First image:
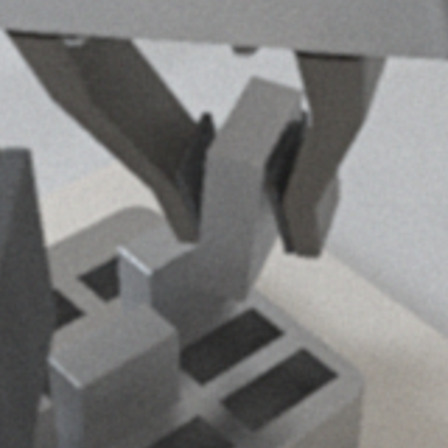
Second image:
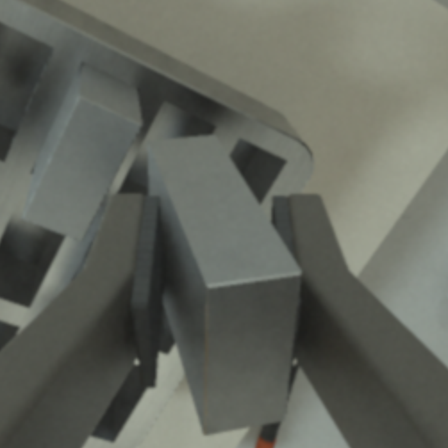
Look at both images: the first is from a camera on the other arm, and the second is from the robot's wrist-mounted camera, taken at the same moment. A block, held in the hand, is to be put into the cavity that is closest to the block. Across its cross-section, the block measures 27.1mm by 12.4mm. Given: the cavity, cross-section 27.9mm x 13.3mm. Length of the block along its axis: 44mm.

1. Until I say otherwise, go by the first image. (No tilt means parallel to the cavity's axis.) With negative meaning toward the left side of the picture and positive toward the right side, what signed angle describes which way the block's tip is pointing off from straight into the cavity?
-4°
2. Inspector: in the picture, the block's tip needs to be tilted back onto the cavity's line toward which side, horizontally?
Right
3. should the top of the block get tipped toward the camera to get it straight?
no
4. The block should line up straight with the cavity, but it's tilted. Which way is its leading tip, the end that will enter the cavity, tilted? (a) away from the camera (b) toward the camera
a
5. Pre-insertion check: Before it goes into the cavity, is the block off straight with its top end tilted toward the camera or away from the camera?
Its top end is tilted 6° toward the camera.
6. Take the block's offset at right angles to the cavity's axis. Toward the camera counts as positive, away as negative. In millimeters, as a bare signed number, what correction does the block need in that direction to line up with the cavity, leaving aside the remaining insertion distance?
2.8
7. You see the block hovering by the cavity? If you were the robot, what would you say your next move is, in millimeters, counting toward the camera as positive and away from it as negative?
+2.8 mm
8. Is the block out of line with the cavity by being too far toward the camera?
No
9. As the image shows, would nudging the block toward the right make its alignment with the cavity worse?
Yes
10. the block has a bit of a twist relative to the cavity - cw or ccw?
ccw
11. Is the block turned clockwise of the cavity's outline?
No.
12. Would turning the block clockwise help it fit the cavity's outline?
Yes.
